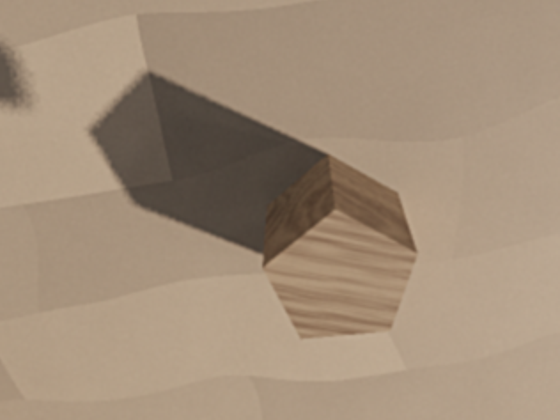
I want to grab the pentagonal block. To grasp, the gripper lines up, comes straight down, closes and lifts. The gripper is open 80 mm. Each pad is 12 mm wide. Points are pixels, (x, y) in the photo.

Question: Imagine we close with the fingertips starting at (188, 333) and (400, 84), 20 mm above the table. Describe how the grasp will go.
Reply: It's held firmly, and lifts cleanly.
